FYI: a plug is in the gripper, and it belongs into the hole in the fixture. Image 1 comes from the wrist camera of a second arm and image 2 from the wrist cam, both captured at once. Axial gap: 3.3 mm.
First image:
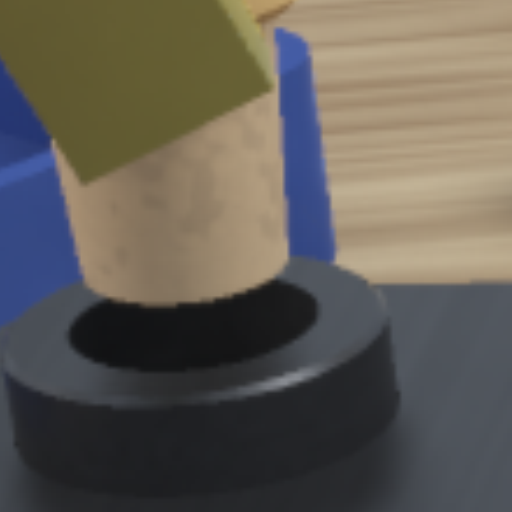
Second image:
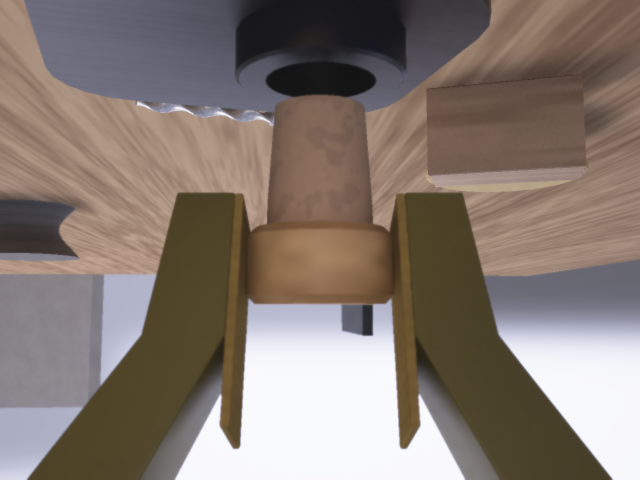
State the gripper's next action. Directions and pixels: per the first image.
It's lined up and straight, so slide it straight in.
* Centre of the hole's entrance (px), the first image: (194, 322)
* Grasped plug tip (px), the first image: (186, 265)
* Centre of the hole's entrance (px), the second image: (320, 82)
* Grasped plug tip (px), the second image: (319, 109)
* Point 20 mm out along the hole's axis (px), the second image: (321, 247)
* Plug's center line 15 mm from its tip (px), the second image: (319, 233)
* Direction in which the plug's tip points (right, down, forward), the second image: [0.00, -0.99, 0.10]
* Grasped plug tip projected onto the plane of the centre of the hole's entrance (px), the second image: (319, 82)
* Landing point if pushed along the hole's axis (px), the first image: (195, 323)
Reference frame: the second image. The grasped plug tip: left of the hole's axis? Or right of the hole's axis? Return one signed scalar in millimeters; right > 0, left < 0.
-0.1
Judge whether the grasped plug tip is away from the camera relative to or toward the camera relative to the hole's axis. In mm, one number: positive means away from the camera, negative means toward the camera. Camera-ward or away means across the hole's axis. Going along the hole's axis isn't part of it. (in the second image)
0.0
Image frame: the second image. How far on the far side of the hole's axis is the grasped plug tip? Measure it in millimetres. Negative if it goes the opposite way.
0.0
